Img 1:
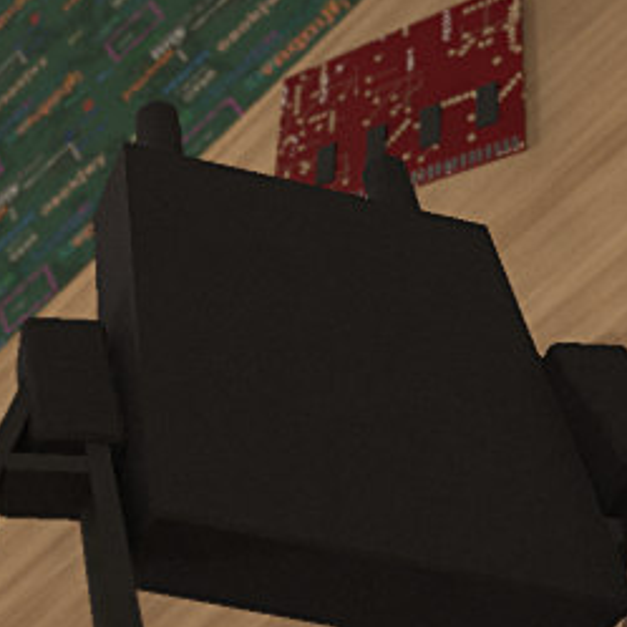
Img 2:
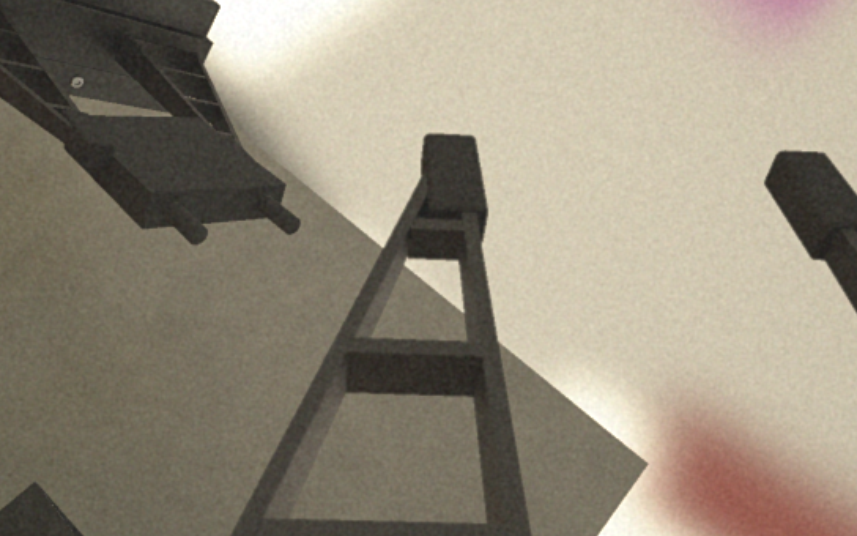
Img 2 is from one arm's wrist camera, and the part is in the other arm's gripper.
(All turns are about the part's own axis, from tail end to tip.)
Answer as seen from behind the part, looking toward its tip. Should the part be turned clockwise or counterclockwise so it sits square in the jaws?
Counterclockwise
